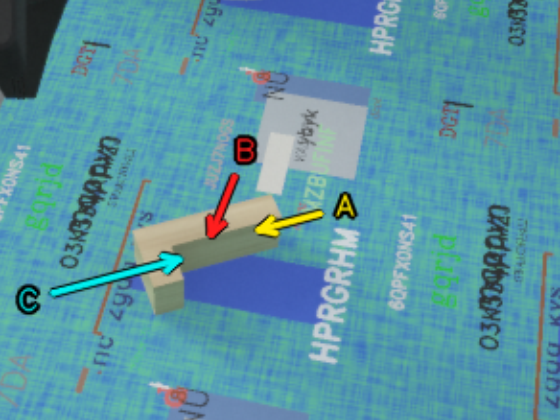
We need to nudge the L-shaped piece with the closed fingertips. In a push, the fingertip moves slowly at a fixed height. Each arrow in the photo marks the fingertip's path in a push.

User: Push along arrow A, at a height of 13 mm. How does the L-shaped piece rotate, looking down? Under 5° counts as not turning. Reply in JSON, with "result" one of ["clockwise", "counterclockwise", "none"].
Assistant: {"result": "none"}
